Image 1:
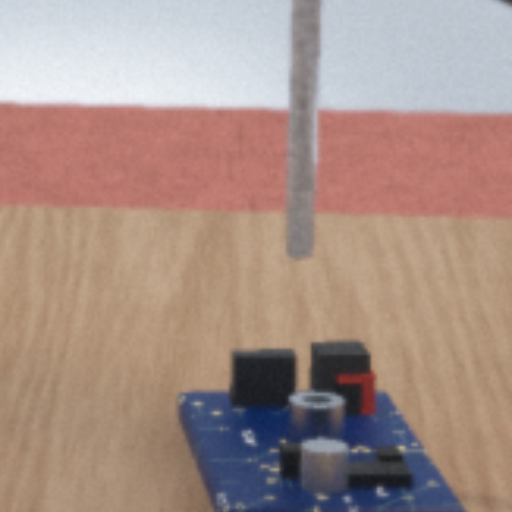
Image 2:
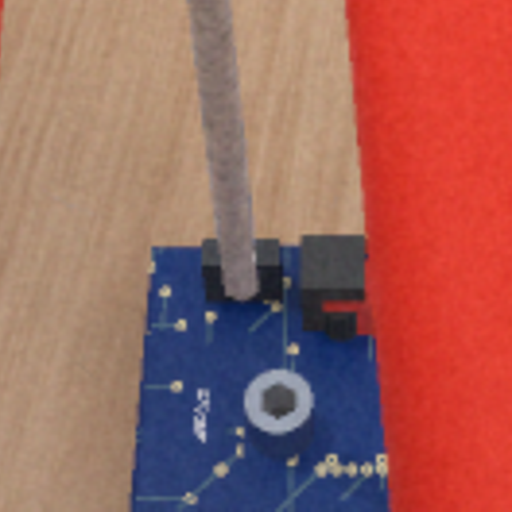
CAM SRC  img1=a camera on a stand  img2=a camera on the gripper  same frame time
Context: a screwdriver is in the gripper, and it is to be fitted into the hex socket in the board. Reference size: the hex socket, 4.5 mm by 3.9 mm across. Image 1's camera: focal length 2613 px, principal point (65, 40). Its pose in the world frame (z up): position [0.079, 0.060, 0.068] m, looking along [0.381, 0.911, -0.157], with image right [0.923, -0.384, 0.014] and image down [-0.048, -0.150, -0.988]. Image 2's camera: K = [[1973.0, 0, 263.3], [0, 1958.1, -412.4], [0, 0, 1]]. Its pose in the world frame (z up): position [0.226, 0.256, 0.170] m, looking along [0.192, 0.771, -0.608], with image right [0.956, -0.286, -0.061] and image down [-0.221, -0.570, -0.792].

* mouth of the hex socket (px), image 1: (316, 399)
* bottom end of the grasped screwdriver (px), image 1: (299, 256)
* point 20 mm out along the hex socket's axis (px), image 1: (320, 262)
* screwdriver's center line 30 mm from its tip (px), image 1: (305, 45)
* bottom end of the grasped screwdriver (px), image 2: (241, 286)
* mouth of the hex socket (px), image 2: (278, 400)
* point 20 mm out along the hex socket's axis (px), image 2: (268, 300)
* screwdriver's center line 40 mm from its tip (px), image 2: (213, 45)
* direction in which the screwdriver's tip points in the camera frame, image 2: [0.06, 0.79, 0.61]
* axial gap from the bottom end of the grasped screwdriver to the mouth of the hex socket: 20.5 mm
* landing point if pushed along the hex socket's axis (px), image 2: (253, 388)
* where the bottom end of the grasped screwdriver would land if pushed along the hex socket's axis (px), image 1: (295, 396)
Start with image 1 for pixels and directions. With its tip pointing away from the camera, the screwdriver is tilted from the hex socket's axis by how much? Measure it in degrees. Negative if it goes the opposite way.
-0.1
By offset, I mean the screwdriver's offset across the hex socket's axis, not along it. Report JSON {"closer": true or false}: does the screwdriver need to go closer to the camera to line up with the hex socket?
{"closer": true}
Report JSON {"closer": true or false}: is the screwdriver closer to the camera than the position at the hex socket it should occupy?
{"closer": false}
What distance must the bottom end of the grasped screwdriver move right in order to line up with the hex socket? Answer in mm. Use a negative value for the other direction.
3.1
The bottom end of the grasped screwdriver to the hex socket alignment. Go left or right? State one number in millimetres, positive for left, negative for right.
-3.1
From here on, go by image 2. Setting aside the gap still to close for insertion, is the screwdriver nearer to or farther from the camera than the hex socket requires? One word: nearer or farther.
farther
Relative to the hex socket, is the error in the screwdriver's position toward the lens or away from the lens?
Away from the lens
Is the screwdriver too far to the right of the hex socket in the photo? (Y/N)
N
